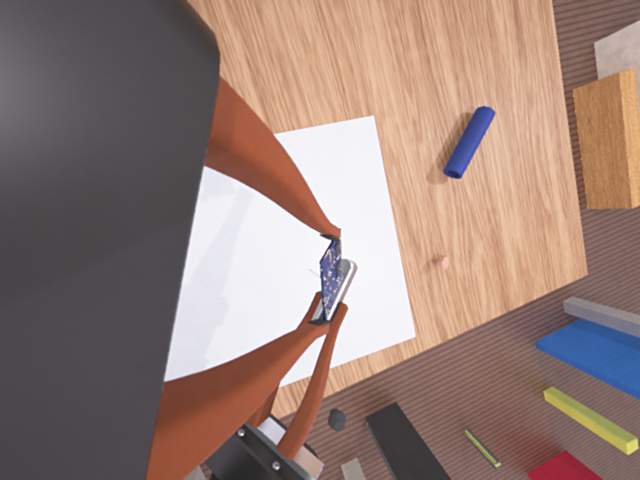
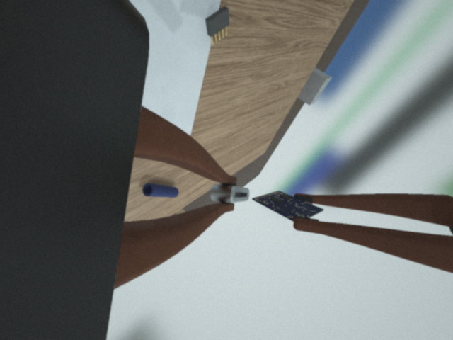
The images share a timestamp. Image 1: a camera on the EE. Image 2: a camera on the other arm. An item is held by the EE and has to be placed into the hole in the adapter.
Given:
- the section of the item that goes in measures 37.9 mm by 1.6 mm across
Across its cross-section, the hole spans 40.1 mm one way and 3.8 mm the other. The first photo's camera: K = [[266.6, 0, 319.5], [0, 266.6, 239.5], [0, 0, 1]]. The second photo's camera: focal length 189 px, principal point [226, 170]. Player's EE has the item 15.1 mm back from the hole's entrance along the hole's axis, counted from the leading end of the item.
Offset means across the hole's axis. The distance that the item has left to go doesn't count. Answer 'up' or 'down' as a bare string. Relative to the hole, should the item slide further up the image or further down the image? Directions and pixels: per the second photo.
down
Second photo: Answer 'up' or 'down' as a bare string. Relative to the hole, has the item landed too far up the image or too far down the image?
up
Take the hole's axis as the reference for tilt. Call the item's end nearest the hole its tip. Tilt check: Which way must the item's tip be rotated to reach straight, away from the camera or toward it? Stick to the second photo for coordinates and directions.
The tip must be rotated 29° toward the camera.
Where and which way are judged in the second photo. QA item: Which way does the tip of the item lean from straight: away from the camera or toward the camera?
The tip leans 29° away from the camera.
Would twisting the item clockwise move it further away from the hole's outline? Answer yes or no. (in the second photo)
No
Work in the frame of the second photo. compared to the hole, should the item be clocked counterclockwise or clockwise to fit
clockwise
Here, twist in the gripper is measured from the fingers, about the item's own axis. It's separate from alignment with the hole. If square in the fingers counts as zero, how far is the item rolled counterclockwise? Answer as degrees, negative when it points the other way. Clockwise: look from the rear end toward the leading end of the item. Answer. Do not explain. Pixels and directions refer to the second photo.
+2
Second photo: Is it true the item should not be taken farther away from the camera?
Yes
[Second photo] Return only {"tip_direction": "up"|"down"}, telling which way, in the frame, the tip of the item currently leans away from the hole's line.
{"tip_direction": "up"}
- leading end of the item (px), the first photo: [341, 253]
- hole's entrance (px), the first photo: [330, 297]
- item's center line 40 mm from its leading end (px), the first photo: [325, 287]
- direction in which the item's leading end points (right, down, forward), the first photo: [0.28, -0.41, 0.87]
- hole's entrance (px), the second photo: [241, 194]
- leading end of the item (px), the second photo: [266, 194]
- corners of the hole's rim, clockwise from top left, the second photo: [235, 192], [247, 192], [247, 196], [234, 197]
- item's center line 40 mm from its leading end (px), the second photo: [305, 212]
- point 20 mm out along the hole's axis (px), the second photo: [266, 197]
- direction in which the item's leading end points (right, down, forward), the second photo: [-0.61, -0.26, 0.75]
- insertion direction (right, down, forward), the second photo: [-0.94, -0.06, 0.33]
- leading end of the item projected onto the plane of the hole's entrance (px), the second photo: [250, 192]
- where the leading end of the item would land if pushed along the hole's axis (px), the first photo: [347, 256]
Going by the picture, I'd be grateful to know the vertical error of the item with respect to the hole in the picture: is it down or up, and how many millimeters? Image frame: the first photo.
Up, 31.0 mm
